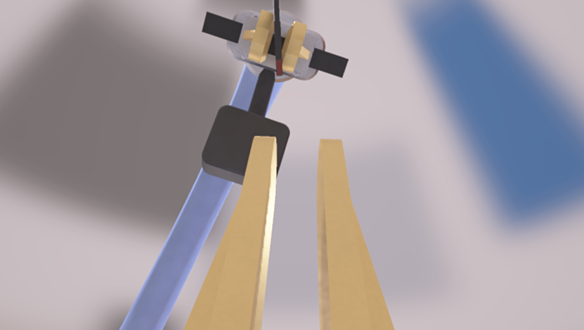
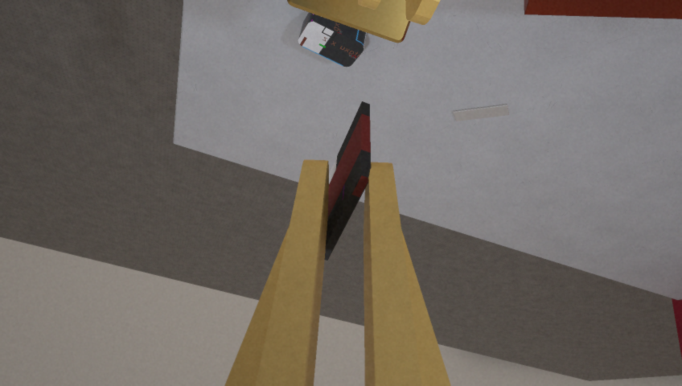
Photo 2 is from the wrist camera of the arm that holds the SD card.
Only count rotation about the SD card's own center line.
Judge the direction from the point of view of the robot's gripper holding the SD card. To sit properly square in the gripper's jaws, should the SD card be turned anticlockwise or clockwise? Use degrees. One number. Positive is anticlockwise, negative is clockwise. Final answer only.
20
